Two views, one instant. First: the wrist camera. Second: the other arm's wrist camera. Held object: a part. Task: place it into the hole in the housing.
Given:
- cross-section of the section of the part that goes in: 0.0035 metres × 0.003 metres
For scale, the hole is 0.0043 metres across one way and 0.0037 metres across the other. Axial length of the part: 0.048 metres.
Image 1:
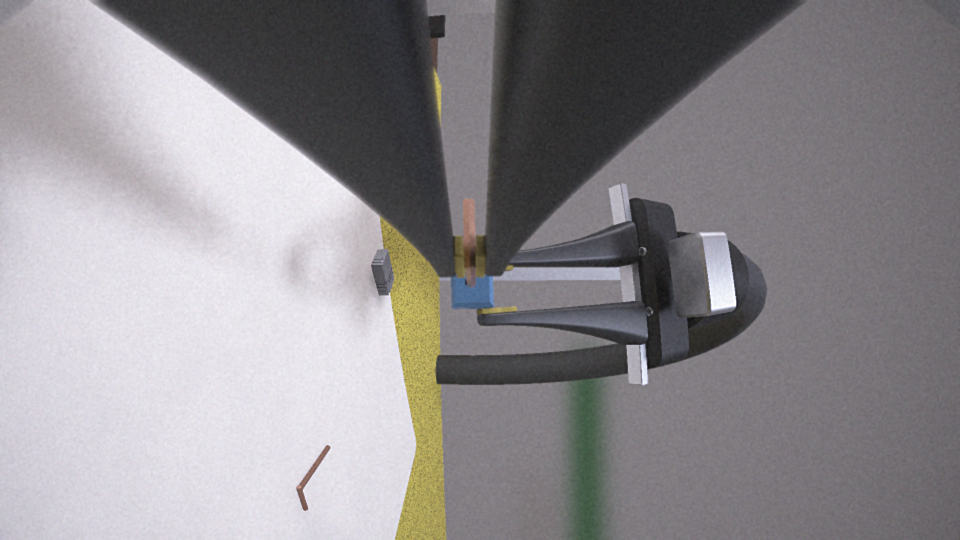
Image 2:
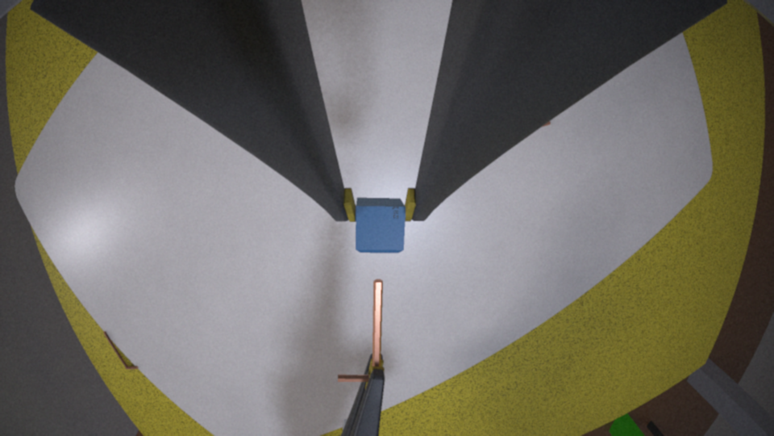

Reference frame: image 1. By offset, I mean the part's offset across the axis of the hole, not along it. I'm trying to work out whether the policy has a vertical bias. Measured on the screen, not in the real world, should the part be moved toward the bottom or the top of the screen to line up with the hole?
Top
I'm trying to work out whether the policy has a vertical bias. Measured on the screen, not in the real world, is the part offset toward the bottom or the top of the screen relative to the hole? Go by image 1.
Bottom
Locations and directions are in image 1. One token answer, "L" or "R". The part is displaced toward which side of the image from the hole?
R
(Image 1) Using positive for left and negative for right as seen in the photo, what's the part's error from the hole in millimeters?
-1 mm
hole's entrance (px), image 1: [469, 281]
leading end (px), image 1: [471, 283]
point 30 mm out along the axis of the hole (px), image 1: [468, 270]
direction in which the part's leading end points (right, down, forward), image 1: [-0.01, 0.15, 0.99]
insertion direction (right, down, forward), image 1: [-0.01, 0.15, 0.99]
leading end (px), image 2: [378, 280]
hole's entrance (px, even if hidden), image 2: [372, 245]
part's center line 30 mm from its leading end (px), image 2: [376, 348]
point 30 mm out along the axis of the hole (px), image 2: [371, 319]
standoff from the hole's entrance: 13 mm
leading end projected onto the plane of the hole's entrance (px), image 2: [379, 246]
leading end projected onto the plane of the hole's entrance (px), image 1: [471, 287]
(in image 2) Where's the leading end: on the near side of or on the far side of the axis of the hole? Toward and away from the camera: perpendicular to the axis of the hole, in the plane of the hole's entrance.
near side
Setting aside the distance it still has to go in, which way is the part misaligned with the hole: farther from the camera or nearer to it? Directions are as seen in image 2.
Nearer
